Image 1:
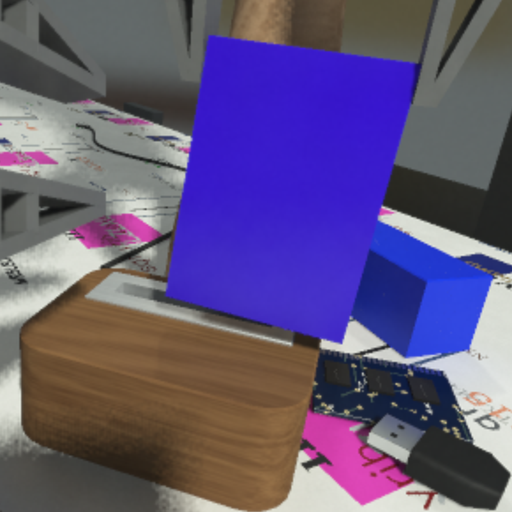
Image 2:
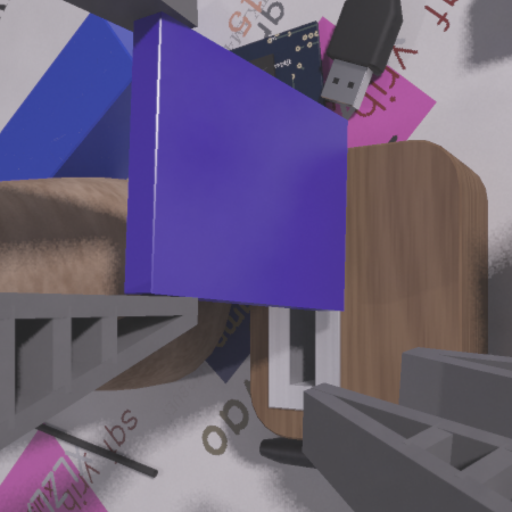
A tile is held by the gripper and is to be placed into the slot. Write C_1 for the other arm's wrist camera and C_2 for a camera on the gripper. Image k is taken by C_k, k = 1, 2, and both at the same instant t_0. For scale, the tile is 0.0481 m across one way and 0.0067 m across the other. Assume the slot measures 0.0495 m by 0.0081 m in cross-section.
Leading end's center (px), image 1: [251, 315]
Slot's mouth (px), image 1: [193, 303]
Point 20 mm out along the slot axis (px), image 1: [200, 242]
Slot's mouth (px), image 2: [302, 294]
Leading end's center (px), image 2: [334, 216]
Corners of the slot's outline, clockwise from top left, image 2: [289, 204], [315, 202], [315, 386], [289, 385]
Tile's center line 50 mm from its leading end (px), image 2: [209, 175]
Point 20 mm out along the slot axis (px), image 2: [266, 293]
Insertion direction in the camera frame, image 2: [0.50, 0.00, 0.87]
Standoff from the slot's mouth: 6.6 mm
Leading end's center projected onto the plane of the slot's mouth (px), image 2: [344, 219]
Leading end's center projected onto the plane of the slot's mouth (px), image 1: [248, 336]
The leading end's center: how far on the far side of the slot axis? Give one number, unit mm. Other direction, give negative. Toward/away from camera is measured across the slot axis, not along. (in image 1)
-15.8
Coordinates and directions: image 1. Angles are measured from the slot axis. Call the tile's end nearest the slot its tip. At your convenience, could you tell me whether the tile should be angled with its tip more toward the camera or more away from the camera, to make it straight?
Away
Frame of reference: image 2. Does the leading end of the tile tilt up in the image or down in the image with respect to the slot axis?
Down
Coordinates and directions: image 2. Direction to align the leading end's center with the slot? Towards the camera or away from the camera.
Away
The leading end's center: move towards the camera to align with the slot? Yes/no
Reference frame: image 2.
No
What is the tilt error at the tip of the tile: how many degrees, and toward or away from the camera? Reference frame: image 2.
5.4° toward the camera
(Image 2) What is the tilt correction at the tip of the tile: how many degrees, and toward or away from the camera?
5.4° away from the camera
